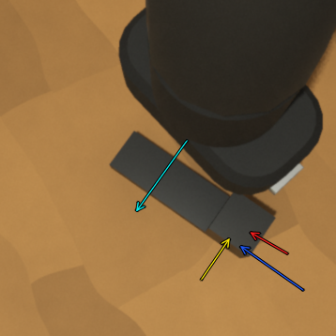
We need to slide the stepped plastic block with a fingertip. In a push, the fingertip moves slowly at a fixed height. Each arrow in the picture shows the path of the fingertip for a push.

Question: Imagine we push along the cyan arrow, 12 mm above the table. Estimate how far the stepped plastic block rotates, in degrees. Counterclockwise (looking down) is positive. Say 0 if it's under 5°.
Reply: 42

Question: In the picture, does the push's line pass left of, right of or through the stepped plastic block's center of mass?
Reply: Left of it

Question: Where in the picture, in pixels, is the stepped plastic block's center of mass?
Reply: (206, 206)

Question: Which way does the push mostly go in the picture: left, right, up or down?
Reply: down

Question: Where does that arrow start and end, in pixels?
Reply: From (187, 140) to (136, 210)
